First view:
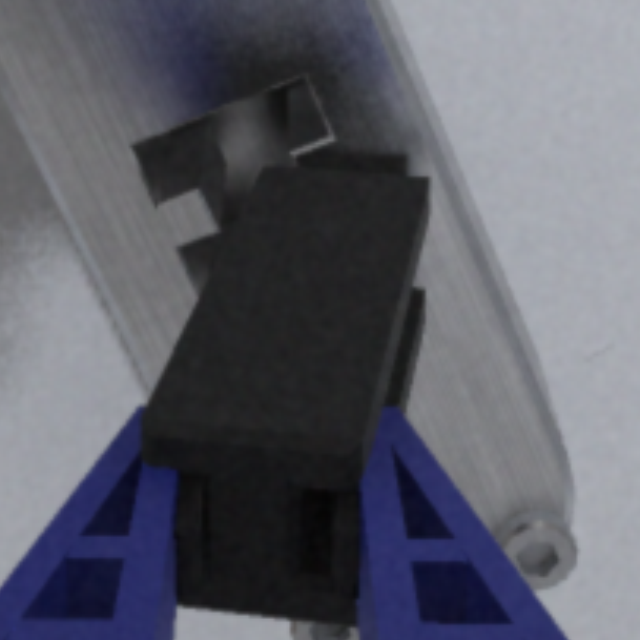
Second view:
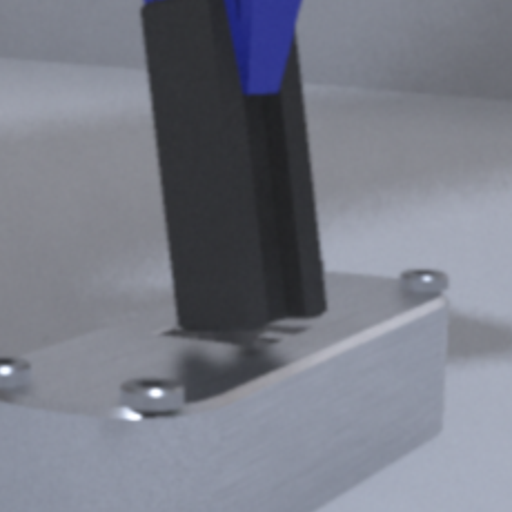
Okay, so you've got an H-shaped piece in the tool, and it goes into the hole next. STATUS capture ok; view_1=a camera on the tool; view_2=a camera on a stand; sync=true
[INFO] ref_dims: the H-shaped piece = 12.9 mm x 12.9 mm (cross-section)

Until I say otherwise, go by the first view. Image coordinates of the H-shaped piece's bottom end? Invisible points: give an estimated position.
(346, 243)
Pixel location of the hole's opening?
(254, 194)
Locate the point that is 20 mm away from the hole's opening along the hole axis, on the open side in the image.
(248, 299)
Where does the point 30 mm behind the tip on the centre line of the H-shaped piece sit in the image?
(277, 443)
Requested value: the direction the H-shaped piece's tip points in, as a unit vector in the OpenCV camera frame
[0.18, -0.38, 0.91]
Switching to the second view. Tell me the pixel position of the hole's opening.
(233, 330)
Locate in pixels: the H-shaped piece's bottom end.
(253, 324)
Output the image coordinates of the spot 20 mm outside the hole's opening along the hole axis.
(237, 170)
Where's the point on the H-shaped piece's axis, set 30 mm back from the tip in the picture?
(224, 75)
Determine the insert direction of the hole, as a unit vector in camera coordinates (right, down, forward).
[-0.03, 0.98, 0.19]
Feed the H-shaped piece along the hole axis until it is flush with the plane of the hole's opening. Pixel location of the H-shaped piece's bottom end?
(252, 343)
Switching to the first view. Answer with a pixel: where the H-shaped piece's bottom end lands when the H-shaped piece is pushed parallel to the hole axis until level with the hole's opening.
(345, 231)
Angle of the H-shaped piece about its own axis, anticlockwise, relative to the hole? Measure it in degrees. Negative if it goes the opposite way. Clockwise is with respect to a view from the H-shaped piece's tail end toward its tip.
-24
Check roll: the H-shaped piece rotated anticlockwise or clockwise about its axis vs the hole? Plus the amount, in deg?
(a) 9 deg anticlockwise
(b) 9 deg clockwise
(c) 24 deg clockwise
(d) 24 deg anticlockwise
c
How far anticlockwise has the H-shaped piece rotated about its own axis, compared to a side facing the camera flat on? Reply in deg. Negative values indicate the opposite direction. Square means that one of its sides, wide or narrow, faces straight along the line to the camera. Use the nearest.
16
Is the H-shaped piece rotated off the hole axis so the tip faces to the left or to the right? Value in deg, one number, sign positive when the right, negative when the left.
10
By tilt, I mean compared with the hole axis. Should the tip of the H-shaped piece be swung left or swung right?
It should be swung left.
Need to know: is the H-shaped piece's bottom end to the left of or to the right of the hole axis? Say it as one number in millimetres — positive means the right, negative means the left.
7.2
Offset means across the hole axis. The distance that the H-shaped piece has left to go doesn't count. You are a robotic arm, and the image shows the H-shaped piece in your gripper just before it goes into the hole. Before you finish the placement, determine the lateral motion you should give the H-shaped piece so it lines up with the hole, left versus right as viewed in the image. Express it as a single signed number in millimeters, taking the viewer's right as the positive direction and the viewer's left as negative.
-7.2 mm
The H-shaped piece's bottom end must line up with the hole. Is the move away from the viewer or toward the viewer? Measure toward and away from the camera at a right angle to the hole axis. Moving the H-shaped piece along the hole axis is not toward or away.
toward
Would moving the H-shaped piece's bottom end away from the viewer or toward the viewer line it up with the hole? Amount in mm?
toward, 3.3 mm
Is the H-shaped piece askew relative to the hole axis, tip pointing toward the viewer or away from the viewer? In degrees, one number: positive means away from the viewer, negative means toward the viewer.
-2
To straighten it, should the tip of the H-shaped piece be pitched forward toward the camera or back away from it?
The tip should be pitched back away from the camera.
